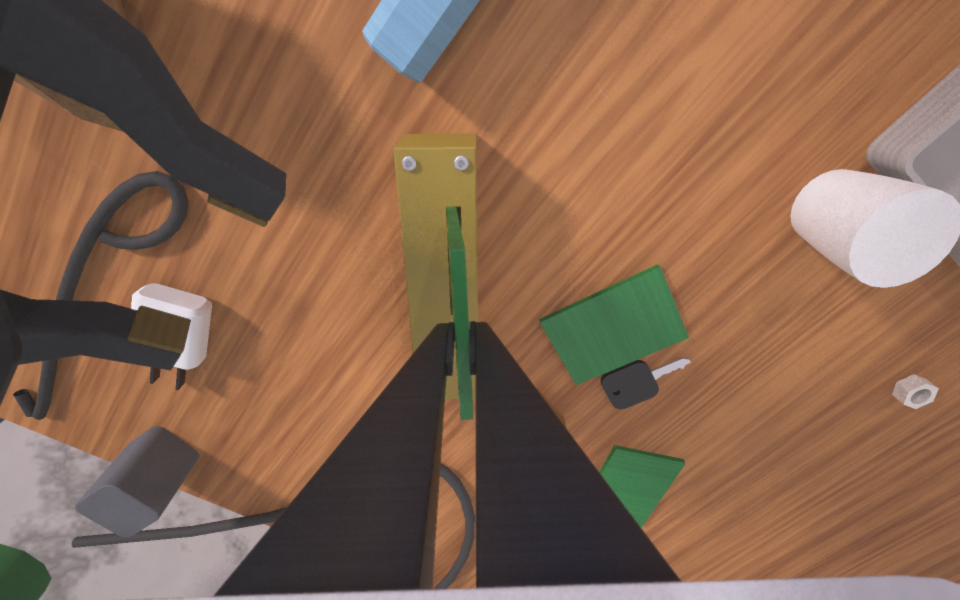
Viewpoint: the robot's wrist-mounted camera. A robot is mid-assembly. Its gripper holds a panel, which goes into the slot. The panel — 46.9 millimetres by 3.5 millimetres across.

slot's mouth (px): (455, 264)

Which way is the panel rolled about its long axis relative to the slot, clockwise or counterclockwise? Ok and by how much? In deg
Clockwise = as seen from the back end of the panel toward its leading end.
counterclockwise, 1 degree

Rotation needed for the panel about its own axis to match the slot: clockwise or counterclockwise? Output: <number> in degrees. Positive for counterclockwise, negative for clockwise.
-1
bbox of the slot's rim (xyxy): [445, 206, 463, 315]
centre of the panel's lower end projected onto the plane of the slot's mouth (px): (455, 252)
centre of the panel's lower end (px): (454, 267)

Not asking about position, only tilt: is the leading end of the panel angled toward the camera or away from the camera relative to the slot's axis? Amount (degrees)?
away, 9 degrees

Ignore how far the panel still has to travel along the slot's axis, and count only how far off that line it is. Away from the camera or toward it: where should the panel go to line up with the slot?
Away from it

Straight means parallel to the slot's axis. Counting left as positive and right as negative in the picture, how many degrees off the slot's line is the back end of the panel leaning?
-3°

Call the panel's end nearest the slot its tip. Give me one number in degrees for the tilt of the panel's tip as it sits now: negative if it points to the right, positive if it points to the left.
+3°
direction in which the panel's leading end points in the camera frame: [-0.09, -0.33, 0.94]
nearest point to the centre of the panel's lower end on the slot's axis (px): (454, 279)
